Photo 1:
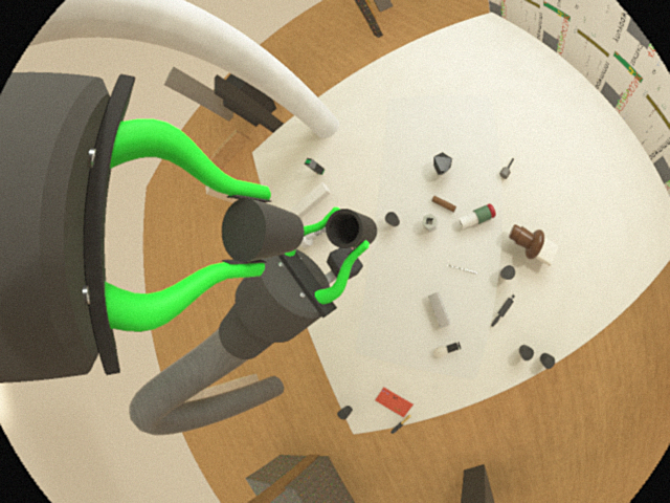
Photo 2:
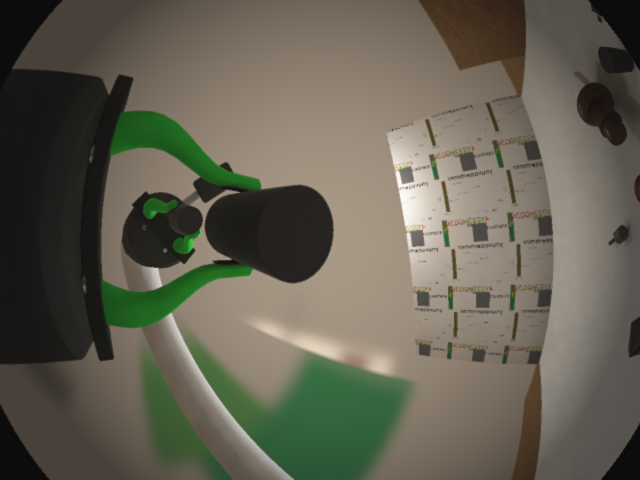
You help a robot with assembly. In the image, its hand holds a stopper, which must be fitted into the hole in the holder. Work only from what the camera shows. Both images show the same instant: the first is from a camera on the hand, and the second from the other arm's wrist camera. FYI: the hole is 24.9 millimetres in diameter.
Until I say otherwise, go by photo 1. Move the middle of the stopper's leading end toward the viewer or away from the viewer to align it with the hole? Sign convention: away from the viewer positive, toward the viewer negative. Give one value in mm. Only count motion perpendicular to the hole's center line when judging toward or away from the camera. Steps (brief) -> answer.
Photo 1: leading end at [286, 231], hole at [343, 228]
Photo 2: leading end at [190, 220], hole at [233, 225]
Let g be the gap along the axis, d the offset away from photo 1's camera, and s the offset downward in photo 1
s ≈ 5.4 mm
In photo 1 it looks 28.3 mm out along the axis: 0.35 g + 0.94 d - 0.04 s = 28.3
In photo 2 it looks 0.6 mm across the axis (down is positive): 0.76 d - 0.65 s = 0.6
Solving: g = 67.0 mm, d = 5.4 mm
Answer: -5.4
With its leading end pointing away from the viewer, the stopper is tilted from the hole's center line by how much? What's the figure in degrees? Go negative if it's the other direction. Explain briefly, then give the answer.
If it were straight, the stopper would be seen about 34° from end-on
It's seen about 34° from end-on
Its back end leans 34 - 34 = 0°
Answer: 0
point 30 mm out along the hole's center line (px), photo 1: [327, 226]
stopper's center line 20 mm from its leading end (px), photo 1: [261, 230]
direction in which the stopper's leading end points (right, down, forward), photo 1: [0.36, -0.07, 0.93]
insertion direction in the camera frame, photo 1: [0.36, -0.07, 0.93]
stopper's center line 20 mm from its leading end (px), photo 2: [185, 219]
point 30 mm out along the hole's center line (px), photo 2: [214, 222]
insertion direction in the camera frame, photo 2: [0.73, 0.13, -0.67]
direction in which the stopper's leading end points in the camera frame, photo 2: [0.73, 0.13, -0.67]
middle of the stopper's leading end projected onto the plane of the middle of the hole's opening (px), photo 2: [219, 224]
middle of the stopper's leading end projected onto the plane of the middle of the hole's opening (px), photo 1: [336, 234]
